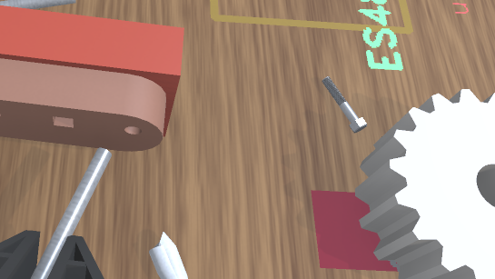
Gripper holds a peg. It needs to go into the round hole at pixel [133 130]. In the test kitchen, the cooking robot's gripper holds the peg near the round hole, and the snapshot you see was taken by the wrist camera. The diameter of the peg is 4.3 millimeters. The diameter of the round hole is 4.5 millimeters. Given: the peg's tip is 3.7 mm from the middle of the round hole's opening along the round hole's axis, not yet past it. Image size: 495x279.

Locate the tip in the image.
(104, 152)
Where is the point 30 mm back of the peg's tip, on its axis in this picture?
(53, 253)
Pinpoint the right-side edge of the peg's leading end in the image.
(111, 155)
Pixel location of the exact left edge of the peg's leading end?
(97, 149)
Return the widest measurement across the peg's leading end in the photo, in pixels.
16 px
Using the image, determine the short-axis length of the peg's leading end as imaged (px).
7 px
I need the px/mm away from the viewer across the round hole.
1.6
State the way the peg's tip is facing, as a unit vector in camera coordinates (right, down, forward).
[0.38, -0.77, 0.51]
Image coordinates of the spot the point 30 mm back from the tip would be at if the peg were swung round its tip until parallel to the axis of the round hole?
(88, 264)
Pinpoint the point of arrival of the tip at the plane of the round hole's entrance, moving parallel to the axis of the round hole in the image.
(106, 139)
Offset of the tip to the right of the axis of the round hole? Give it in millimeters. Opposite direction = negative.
-7
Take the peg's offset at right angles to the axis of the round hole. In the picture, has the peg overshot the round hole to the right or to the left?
It has overshot to the left.
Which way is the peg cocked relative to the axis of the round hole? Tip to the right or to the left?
right
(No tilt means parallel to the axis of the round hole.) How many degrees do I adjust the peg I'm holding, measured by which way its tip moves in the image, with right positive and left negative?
-17°
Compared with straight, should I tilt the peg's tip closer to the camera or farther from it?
Closer to the camera.
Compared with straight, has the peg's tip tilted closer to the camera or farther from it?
Farther from the camera.
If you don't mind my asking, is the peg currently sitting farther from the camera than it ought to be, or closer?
farther
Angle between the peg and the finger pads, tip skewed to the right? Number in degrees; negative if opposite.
17
